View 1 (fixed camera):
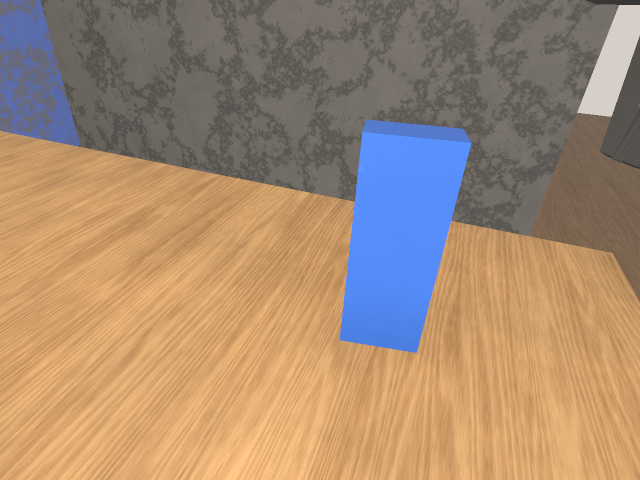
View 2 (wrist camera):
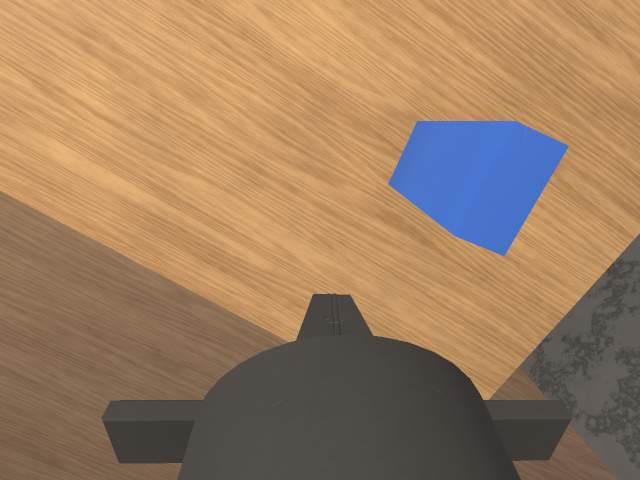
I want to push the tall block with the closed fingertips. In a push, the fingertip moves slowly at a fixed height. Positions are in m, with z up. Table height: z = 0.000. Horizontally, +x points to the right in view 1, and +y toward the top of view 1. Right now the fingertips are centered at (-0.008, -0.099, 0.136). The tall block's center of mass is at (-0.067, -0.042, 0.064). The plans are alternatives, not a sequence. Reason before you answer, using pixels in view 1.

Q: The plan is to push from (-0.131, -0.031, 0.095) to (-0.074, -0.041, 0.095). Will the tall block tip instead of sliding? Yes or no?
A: Center of mass: (393, 247)
Path: (278, 181) to (388, 194)
The push is 0.095 m up, and the edge of the base is 0.023 m past the center of mass.
Tipping takes table friction over about 0.2, and most tables have more.
Answer: Yes

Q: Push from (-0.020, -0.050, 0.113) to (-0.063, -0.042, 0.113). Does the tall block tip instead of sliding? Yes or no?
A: Center of mass: (393, 247)
Path: (513, 173) to (416, 162)
The push is 0.113 m up, and the edge of the base is 0.023 m past the center of mass.
Tipping takes table friction over about 0.2, and most tables have more.
Answer: Yes

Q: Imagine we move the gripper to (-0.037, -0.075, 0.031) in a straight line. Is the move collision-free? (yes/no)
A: Path of the gripper's tip: (634, 165) to (451, 338)
Height above the table: 0.136 m to 0.031 m
After 0.073 m, the body of the gripper hits the tall block at (469, 149).
Answer: no
